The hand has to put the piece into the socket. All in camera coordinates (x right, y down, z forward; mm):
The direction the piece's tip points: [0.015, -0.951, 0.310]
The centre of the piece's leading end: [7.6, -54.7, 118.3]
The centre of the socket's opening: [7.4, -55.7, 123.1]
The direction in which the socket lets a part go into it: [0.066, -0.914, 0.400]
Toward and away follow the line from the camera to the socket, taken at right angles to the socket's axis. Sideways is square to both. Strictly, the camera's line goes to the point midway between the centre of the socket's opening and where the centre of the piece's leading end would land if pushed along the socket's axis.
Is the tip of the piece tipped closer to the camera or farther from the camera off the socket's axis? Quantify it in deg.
6° closer

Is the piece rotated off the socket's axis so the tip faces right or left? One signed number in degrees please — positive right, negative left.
-3

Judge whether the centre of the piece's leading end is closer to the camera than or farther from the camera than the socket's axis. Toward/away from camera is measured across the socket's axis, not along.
Closer

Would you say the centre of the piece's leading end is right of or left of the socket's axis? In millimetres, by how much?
0.5 mm right
